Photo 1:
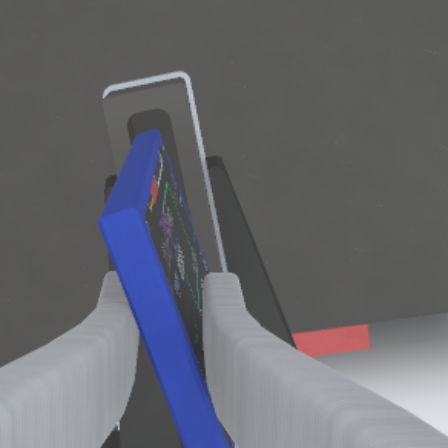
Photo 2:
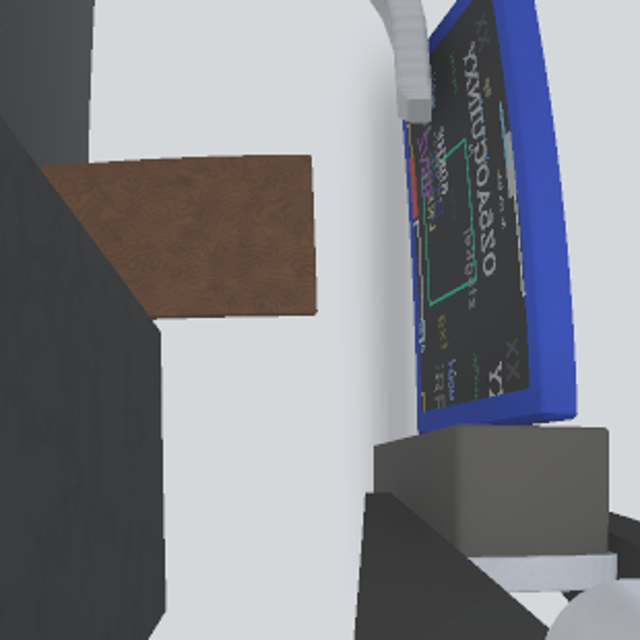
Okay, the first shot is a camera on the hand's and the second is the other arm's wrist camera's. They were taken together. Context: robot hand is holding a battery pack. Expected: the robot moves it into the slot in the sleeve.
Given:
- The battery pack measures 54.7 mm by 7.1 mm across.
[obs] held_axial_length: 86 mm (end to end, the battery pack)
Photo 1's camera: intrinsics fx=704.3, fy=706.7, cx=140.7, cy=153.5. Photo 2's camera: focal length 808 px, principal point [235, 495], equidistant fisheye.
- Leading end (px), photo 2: [485, 429]
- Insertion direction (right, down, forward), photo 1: [0.05, -0.19, 0.98]
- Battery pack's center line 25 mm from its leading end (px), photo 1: [176, 246]
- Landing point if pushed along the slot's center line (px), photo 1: [178, 217]
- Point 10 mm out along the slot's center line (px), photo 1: [166, 220]
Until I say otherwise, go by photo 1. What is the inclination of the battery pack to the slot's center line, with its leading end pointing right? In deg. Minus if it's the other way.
1
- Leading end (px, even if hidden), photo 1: [178, 218]
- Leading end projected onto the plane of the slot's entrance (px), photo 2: [486, 437]
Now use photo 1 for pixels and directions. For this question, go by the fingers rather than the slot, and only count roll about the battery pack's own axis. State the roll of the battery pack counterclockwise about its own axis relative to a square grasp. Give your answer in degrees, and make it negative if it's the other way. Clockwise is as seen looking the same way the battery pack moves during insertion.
20
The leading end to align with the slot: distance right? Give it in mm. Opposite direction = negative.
-3
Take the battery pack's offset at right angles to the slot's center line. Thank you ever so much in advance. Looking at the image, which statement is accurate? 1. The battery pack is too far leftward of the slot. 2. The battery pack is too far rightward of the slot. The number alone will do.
2
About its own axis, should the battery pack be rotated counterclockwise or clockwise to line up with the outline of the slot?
Clockwise
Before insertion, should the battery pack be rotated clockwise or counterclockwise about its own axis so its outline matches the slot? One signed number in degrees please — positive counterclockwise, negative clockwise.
-8
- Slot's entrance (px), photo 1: [167, 211]
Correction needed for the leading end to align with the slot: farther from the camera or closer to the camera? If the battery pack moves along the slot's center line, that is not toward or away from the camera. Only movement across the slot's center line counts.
Closer
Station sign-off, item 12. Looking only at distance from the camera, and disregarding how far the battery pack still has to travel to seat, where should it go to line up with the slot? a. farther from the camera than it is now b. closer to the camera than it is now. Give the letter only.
b
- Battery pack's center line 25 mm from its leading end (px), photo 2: [480, 297]
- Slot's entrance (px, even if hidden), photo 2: [468, 438]
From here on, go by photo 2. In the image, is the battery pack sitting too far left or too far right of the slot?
Right
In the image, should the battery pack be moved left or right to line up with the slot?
Left
